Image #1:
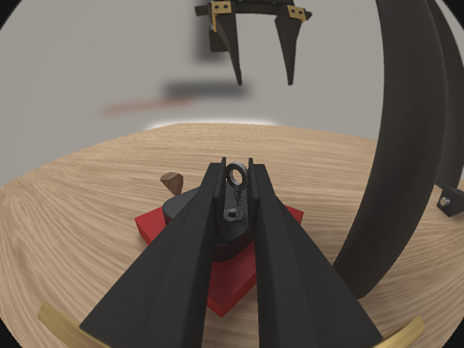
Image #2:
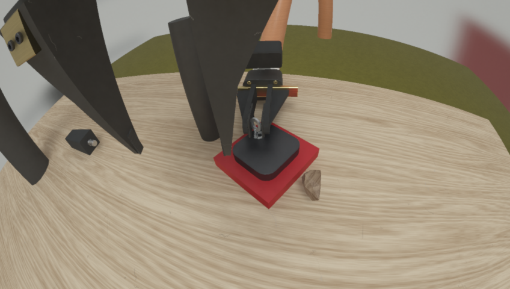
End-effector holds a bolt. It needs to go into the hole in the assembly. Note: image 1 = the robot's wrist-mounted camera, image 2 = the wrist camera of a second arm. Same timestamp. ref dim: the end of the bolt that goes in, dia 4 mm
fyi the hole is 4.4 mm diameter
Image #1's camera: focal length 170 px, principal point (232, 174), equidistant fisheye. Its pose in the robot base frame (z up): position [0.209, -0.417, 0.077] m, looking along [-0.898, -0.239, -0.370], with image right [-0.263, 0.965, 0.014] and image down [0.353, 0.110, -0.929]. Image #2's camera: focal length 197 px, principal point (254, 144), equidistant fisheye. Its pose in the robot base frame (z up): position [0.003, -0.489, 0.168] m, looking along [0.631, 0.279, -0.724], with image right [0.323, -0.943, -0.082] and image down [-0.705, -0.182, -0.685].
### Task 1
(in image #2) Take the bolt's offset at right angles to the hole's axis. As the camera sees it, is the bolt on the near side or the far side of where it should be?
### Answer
the near side

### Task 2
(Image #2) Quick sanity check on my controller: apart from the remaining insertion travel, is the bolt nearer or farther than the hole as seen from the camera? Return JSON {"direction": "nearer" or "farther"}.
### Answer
{"direction": "nearer"}

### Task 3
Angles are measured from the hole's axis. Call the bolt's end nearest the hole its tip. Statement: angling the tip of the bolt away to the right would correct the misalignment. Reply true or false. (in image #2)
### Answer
true

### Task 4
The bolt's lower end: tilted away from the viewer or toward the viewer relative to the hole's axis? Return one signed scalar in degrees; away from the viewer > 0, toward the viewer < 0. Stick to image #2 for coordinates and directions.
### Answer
-2.7

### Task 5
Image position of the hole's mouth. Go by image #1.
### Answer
(232, 214)

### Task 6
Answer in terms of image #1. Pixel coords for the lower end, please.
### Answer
(238, 204)

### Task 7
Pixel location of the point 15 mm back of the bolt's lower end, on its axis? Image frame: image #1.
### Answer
(237, 179)

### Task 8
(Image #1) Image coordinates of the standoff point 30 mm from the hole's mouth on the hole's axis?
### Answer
(233, 156)

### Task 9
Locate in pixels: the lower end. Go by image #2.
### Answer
(256, 137)

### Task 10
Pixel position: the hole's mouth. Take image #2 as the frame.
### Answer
(259, 135)

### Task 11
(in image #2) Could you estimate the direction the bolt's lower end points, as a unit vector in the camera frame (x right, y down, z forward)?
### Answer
[0.01, 0.72, 0.69]

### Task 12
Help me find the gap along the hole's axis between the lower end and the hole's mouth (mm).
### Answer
2

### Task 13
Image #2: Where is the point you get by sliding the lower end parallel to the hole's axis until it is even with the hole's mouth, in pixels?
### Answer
(256, 139)

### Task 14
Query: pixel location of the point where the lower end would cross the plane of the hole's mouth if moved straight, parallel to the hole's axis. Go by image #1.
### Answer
(238, 208)

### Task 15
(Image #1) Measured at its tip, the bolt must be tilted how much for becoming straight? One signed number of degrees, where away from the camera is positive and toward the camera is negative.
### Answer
-3.3°
